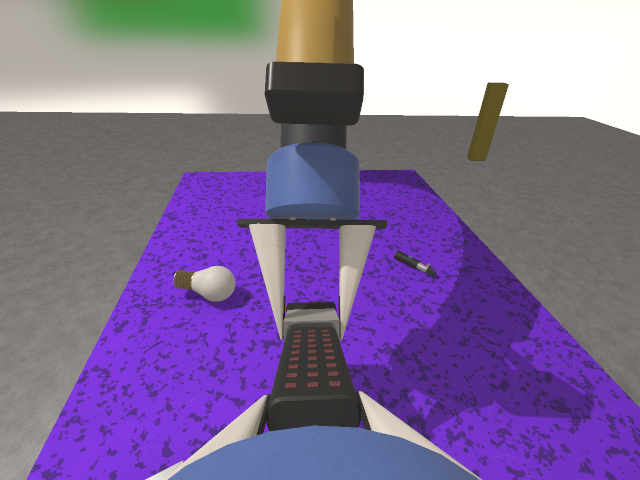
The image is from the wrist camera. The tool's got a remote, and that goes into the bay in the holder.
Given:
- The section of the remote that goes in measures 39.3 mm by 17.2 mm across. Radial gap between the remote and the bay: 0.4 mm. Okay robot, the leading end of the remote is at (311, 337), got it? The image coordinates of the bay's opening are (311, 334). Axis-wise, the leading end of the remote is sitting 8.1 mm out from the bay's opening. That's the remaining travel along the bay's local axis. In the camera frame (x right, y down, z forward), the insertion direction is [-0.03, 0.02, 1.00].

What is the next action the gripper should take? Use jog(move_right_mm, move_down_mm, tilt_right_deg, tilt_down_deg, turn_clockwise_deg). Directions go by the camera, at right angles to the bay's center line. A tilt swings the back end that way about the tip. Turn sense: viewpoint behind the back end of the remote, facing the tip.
jog(0.0, 0.0, 0, 0, 0)

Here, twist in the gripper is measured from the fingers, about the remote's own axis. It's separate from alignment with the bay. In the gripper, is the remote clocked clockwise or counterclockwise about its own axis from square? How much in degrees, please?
0.0 degrees

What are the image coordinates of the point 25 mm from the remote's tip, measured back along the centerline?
(312, 347)

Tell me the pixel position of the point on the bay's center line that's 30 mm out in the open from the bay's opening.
(312, 345)

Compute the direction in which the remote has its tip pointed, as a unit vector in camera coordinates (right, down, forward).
[-0.03, 0.02, 1.00]

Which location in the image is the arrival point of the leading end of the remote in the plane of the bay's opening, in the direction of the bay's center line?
(311, 334)

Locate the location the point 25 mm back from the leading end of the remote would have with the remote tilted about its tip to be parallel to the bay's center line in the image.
(312, 347)

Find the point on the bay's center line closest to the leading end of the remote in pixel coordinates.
(311, 337)
